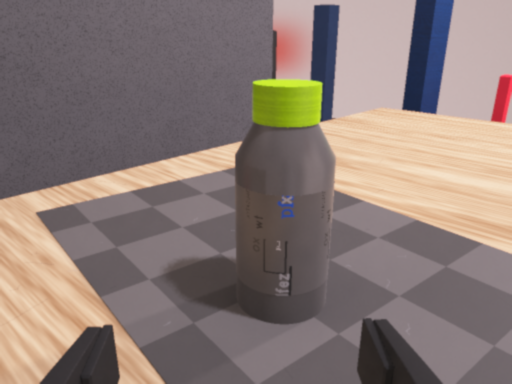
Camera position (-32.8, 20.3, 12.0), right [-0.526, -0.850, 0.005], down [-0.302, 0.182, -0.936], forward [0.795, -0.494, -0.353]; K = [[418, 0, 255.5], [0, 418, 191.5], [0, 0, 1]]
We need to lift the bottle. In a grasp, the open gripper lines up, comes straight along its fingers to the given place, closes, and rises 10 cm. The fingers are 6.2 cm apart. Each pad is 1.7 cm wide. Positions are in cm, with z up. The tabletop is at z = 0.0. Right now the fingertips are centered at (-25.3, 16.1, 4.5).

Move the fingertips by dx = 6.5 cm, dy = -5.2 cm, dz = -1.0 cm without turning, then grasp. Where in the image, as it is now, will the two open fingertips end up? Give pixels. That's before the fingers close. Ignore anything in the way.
(199, 237) and (337, 235)

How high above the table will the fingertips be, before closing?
3.5 cm

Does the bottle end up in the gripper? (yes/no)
yes

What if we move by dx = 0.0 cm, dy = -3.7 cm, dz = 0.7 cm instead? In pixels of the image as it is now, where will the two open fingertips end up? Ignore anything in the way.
(244, 284) and (452, 279)

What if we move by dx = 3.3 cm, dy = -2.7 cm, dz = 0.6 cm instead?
(170, 250) and (349, 247)
